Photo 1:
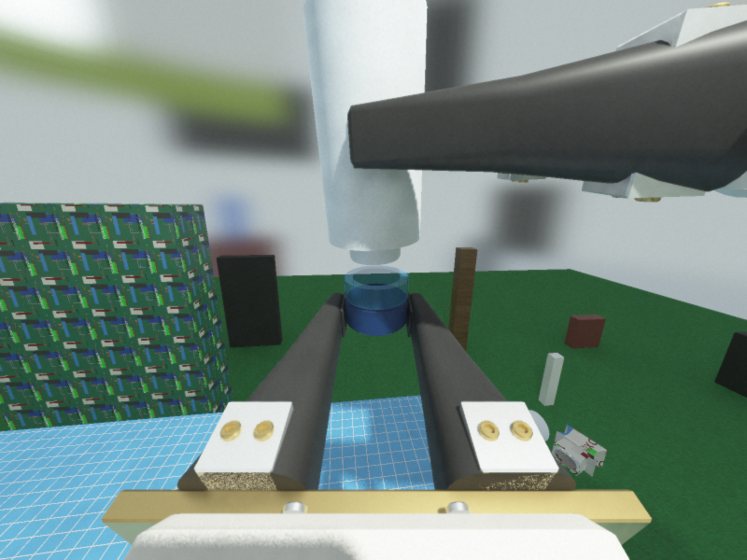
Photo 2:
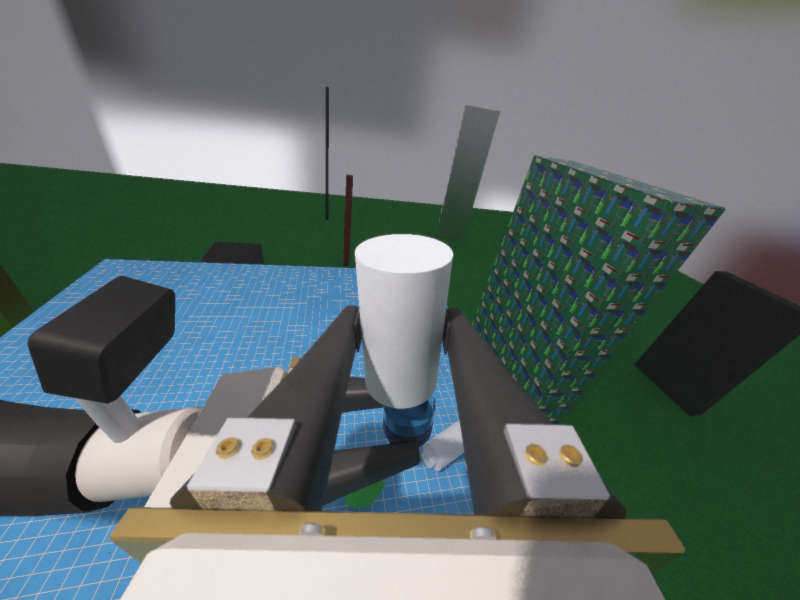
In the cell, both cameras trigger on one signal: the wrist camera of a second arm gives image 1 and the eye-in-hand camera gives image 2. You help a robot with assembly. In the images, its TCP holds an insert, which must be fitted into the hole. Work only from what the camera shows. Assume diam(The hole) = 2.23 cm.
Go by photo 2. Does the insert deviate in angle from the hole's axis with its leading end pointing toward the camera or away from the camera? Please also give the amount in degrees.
toward, 2°
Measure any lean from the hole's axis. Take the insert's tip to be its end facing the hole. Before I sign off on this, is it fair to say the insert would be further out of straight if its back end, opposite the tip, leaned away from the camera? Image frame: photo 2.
Yes
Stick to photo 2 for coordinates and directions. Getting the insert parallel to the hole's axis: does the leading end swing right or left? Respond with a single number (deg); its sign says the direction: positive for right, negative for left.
-1
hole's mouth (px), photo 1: [376, 276]
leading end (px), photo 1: [375, 257]
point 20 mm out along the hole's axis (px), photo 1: [376, 234]
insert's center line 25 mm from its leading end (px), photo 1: [372, 198]
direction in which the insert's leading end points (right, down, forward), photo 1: [0.04, 0.92, 0.39]
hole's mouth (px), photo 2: [409, 402]
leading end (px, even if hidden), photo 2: [400, 389]
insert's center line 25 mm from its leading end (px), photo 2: [401, 355]
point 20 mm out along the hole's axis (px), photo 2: [410, 378]
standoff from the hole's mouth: 11.1 mm
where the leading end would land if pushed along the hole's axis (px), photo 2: [400, 401]
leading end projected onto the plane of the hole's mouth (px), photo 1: [375, 280]
